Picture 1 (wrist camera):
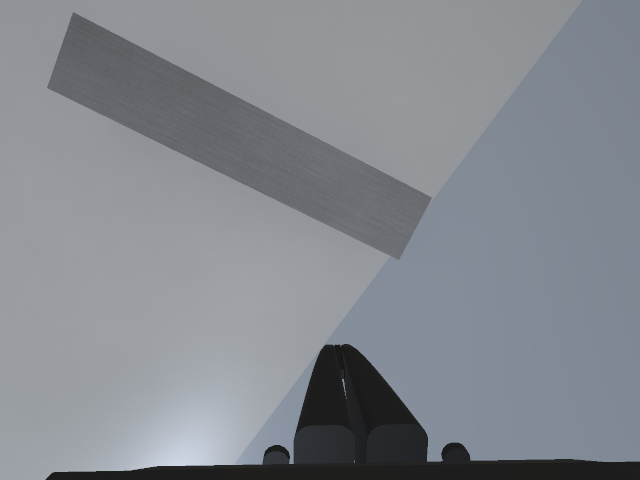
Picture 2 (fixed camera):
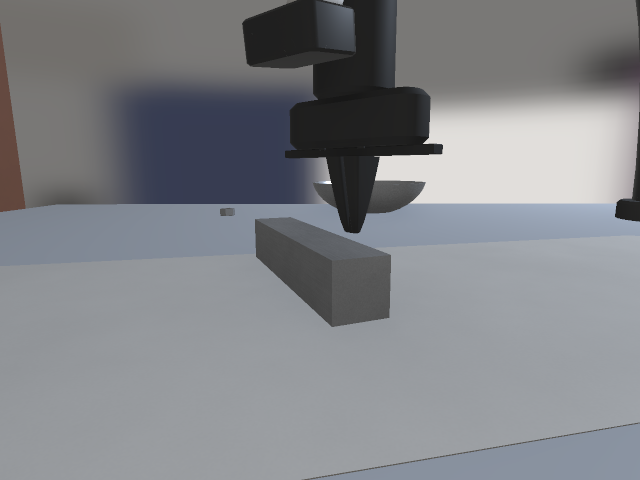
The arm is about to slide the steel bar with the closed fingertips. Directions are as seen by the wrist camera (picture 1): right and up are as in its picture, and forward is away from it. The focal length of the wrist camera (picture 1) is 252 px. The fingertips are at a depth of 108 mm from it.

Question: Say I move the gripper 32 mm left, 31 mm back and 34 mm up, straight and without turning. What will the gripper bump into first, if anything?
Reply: Nothing

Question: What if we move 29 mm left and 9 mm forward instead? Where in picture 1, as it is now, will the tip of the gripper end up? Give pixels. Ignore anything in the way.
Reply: [274, 340]

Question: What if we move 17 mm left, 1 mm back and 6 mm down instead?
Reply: [298, 363]
